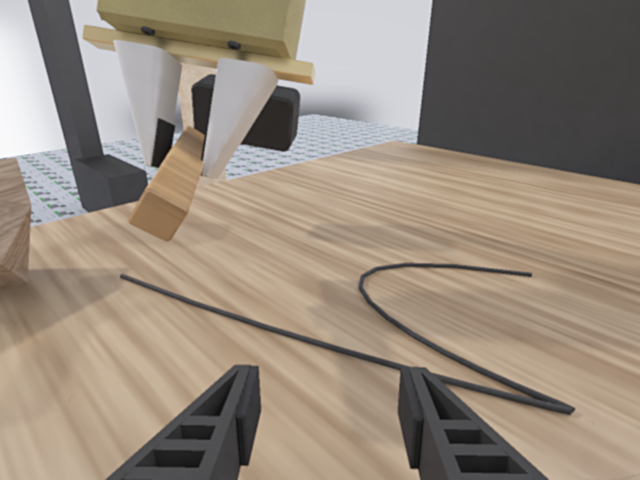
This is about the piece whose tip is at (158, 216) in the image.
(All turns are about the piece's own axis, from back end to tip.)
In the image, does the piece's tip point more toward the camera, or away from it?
Toward
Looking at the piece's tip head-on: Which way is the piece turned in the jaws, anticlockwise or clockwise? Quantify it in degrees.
28° clockwise
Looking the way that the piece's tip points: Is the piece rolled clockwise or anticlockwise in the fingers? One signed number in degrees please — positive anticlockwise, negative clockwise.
28
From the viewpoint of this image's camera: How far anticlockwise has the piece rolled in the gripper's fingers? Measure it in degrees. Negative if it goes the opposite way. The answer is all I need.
-28
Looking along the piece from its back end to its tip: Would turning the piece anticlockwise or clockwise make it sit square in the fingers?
Clockwise
